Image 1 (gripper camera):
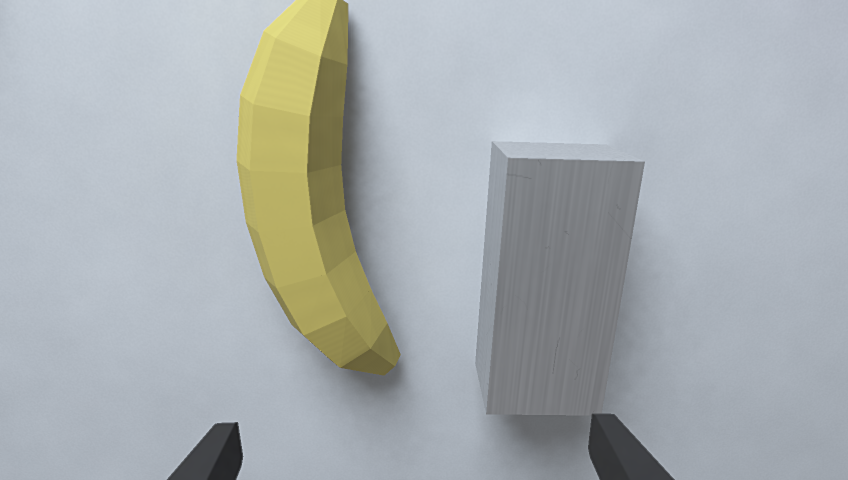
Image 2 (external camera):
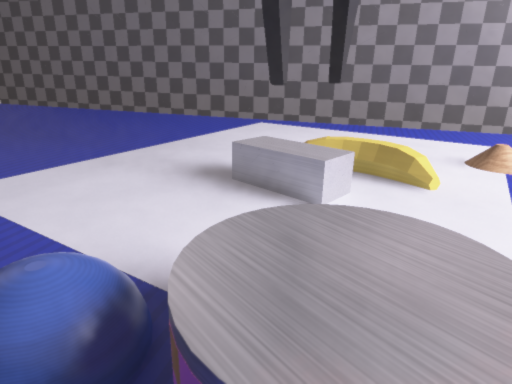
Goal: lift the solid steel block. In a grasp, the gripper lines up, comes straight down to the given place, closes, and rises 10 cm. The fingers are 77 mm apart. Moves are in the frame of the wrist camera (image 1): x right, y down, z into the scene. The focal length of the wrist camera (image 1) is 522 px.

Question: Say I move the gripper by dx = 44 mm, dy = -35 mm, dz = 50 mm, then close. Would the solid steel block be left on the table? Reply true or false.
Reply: false

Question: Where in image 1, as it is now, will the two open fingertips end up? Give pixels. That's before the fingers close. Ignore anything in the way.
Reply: (436, 267) and (678, 263)
